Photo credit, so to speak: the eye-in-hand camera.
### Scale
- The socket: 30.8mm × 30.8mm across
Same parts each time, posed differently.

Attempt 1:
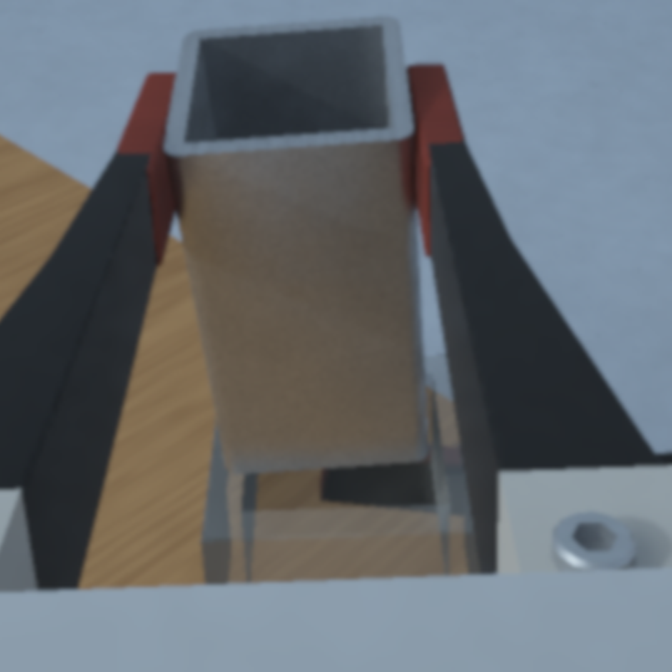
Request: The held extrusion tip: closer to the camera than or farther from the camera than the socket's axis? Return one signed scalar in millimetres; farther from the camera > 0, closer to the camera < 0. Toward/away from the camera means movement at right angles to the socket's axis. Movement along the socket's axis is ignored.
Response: 0.2

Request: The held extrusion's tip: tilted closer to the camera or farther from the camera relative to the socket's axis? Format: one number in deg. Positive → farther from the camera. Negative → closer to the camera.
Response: 8

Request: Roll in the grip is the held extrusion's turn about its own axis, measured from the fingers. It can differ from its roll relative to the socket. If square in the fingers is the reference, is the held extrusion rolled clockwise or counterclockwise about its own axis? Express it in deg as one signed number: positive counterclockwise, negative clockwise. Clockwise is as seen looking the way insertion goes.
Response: 0
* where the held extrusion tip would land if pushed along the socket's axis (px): (327, 437)
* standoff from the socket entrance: 9.2 mm

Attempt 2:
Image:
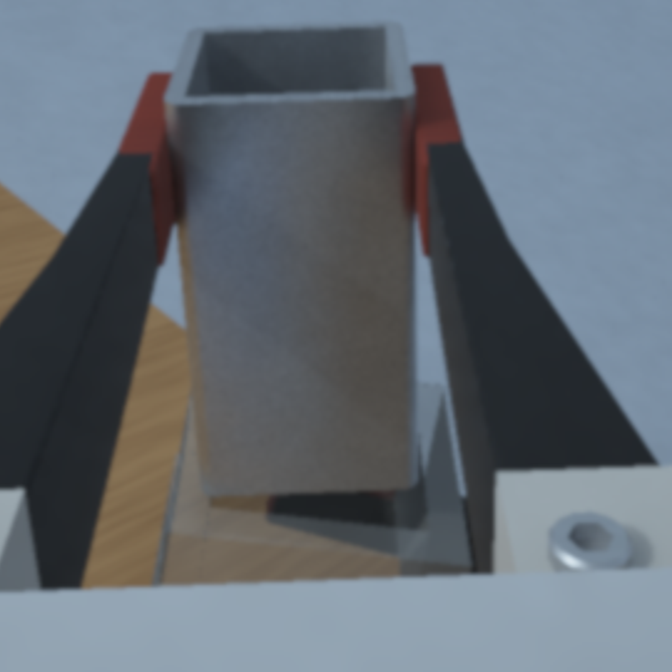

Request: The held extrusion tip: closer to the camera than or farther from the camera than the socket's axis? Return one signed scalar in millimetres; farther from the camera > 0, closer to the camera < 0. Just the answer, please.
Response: -1.5

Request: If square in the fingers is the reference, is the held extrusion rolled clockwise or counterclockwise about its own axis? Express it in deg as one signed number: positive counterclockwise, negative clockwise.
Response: 0
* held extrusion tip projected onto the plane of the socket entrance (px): (305, 452)
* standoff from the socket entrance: 5.0 mm

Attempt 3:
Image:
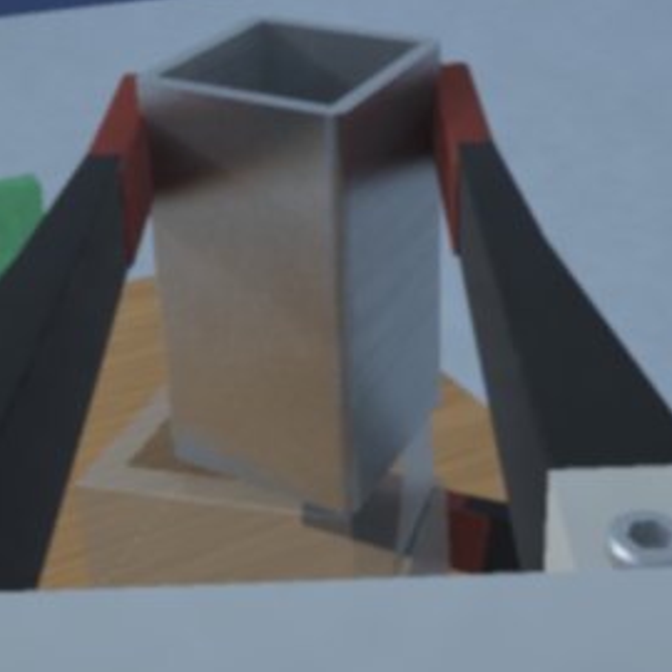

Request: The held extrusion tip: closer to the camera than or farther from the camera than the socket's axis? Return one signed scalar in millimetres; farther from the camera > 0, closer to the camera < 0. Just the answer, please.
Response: -6.5

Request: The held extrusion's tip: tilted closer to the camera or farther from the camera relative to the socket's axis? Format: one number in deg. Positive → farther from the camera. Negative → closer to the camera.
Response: 6

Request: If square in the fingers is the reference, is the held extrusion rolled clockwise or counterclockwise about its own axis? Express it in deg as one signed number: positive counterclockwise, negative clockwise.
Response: -29
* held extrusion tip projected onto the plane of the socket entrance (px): (312, 439)
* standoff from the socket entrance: 2.4 mm

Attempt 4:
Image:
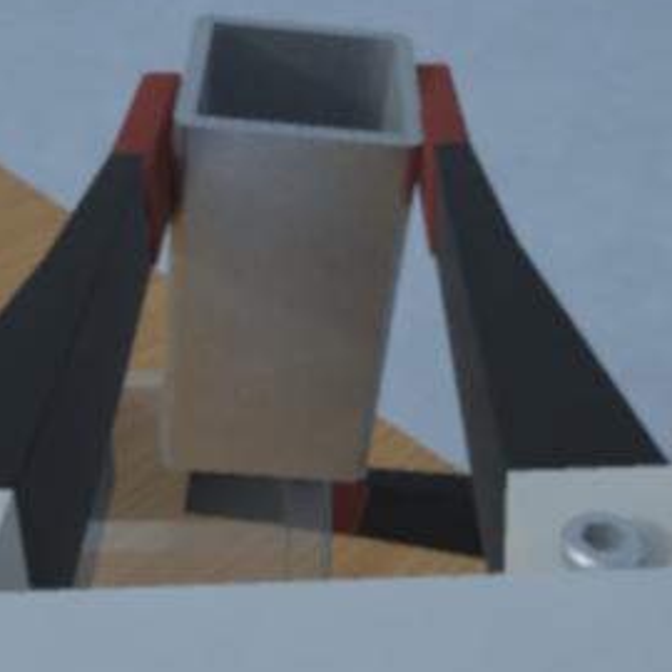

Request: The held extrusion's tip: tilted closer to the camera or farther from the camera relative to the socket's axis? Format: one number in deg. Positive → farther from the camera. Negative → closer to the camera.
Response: 6

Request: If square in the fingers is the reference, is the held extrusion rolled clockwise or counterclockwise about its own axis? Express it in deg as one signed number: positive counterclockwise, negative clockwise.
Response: -1
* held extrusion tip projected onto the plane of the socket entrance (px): (267, 450)
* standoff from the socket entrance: 9.9 mm

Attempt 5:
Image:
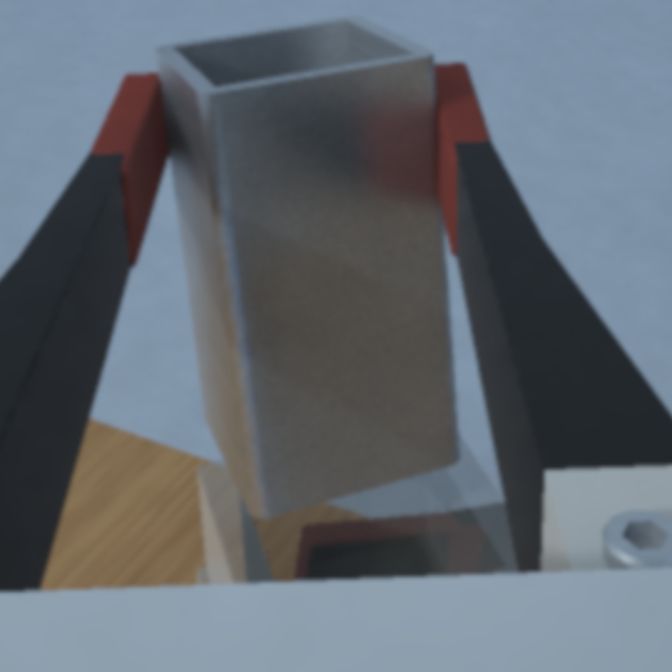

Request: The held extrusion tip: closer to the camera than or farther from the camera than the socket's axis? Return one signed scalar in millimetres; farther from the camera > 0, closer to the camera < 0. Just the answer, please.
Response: 3.2

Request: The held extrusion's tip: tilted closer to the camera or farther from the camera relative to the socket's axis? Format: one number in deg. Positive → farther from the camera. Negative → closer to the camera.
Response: -6

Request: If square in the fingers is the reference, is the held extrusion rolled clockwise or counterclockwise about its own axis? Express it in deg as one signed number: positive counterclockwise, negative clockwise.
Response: 19
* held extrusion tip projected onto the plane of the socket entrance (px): (329, 506)
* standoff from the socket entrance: 12.6 mm

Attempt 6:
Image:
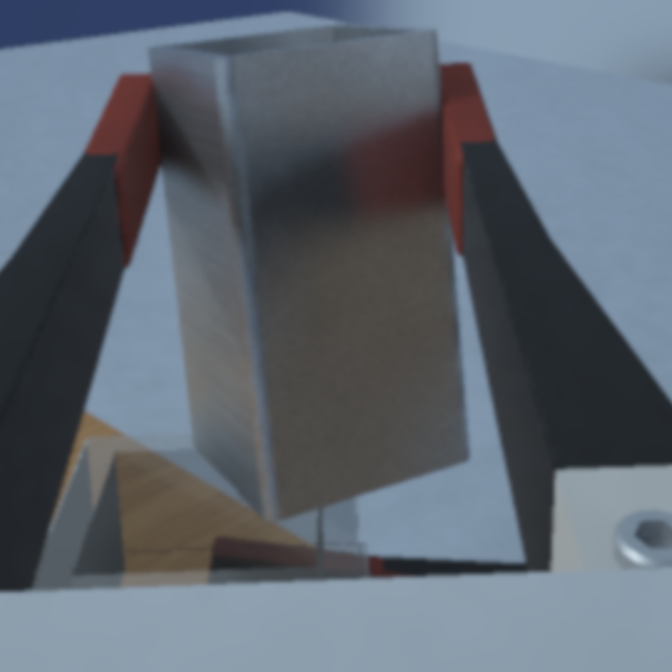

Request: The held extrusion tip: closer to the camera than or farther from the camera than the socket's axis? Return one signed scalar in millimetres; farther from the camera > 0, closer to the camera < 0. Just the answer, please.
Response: 0.2

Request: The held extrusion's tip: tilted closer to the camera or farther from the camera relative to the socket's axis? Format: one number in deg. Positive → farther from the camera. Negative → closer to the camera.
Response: -5

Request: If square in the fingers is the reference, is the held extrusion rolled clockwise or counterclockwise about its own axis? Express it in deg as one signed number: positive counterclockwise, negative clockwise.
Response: 26
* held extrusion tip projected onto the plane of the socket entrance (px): (328, 493)
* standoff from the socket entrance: 6.8 mm

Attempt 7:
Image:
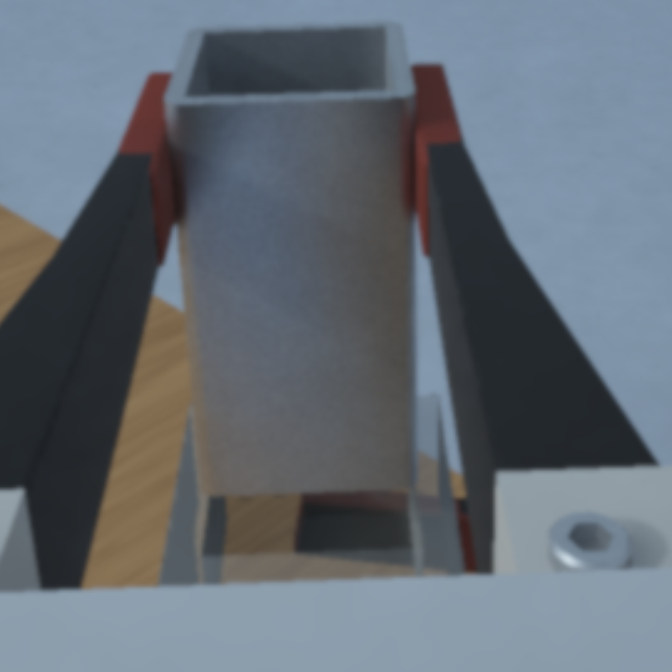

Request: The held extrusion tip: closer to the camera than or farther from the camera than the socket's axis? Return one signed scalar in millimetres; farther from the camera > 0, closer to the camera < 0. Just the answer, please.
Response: 0.0

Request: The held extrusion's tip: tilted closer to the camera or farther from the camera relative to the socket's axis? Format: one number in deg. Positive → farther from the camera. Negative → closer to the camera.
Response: 0

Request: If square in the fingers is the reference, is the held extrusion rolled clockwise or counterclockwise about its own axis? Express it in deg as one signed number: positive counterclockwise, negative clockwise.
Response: 0
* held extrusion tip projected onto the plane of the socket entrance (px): (313, 479)
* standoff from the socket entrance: 9.9 mm

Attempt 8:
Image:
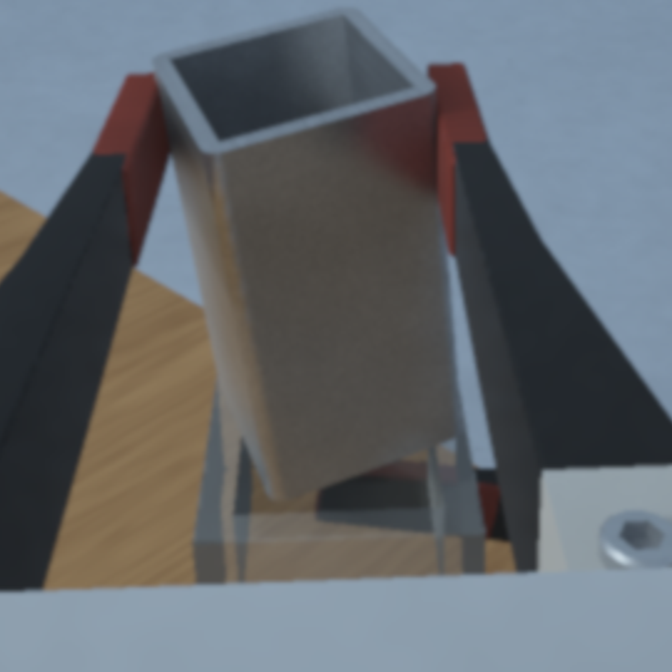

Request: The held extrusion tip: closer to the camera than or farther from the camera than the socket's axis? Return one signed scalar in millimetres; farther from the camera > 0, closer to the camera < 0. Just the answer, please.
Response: -2.6

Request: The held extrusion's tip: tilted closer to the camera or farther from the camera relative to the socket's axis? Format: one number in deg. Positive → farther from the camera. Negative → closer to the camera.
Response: 7

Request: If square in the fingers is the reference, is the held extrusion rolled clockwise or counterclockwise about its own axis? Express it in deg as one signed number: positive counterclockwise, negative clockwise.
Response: 20
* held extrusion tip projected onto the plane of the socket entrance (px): (337, 455)
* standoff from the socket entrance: 9.7 mm
